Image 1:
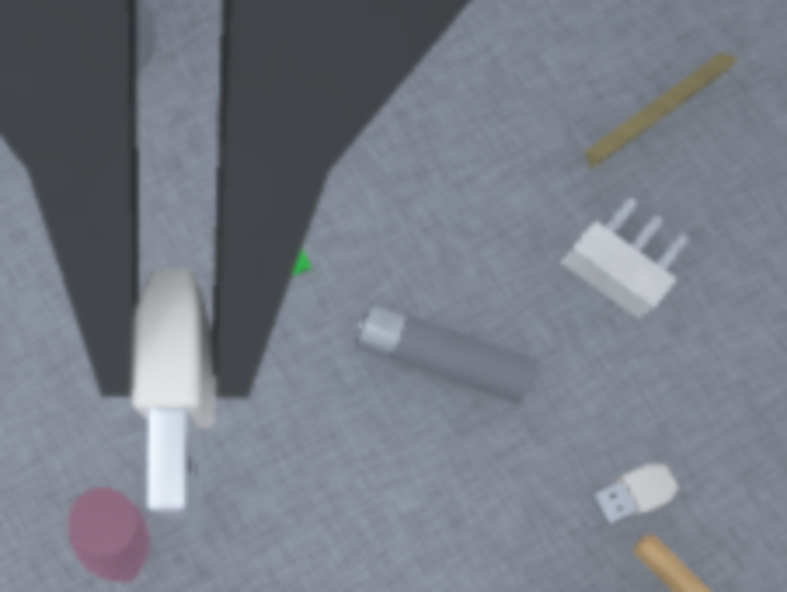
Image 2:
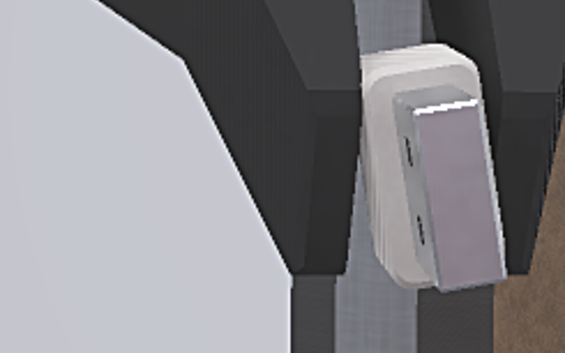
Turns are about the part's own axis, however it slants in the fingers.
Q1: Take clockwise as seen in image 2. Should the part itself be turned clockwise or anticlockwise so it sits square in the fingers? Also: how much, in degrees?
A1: 10° clockwise
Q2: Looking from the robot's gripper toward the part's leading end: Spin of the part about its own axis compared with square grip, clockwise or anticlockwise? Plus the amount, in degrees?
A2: 10° clockwise
